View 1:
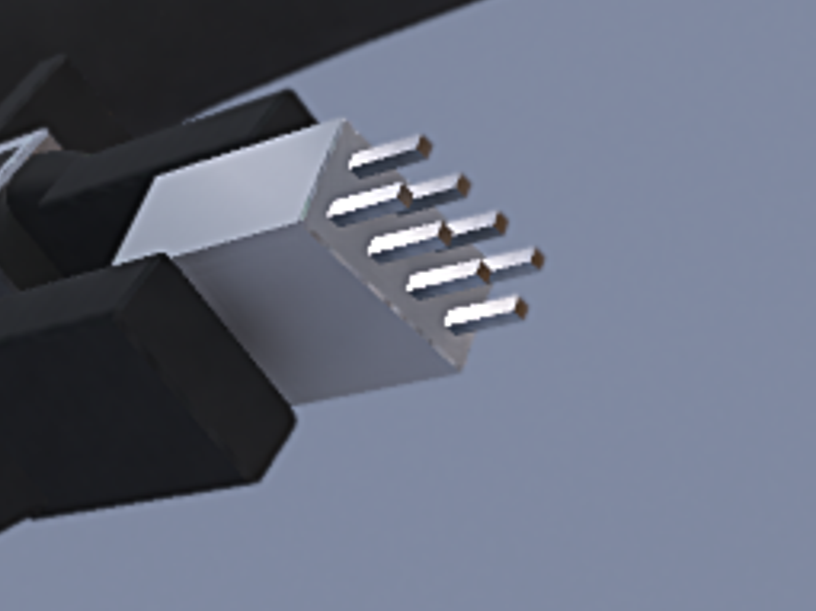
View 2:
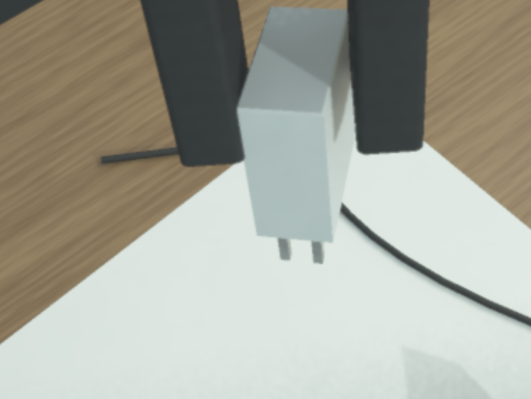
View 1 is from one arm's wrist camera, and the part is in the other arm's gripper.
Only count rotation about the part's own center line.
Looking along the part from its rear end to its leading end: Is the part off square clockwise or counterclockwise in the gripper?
Clockwise
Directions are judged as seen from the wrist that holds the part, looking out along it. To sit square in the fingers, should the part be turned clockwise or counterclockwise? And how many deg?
11 degrees counterclockwise
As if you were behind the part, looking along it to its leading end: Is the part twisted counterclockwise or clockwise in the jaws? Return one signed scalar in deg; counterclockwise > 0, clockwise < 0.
-11
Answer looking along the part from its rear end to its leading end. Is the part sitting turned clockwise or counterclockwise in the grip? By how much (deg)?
11 degrees clockwise
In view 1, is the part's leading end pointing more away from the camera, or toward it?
Toward
